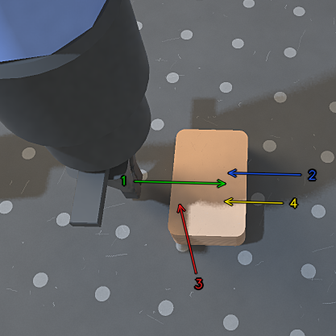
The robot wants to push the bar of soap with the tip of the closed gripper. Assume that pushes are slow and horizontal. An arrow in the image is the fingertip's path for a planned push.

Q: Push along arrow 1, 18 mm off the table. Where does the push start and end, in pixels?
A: From (134, 181) to (224, 183)

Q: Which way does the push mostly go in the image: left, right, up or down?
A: right

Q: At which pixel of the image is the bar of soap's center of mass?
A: (210, 186)

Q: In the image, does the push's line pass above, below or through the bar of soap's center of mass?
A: Through it

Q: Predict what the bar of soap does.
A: It slides along with almost no turn.
